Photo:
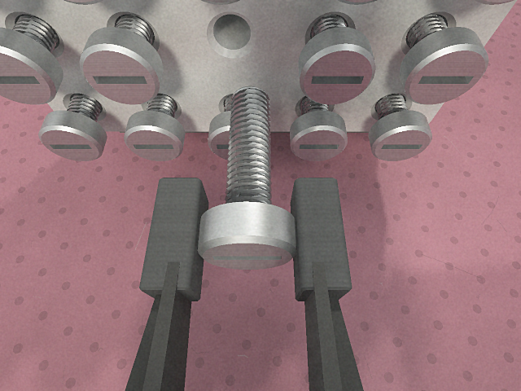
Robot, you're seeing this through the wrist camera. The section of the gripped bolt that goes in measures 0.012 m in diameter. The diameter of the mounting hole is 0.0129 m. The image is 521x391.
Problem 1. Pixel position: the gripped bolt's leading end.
(250, 100)

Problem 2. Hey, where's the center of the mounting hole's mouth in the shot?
(231, 36)

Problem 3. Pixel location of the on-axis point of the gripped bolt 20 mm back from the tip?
(249, 153)

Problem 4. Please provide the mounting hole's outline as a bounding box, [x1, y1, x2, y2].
[212, 18, 250, 53]

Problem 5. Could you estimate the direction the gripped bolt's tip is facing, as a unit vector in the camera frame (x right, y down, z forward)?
[0.00, -0.88, 0.48]

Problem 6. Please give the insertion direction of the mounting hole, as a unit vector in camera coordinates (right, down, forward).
[0.00, -0.88, 0.48]

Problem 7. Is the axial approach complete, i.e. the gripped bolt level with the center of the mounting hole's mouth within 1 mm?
no

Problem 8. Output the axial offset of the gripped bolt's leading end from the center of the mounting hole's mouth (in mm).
26.3 mm

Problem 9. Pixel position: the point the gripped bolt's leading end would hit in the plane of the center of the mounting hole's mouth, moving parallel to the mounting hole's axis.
(251, 44)

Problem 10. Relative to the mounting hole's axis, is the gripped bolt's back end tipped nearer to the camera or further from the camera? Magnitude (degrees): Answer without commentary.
0 degrees

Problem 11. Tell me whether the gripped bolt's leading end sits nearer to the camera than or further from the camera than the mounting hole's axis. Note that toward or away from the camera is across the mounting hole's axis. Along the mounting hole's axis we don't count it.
further
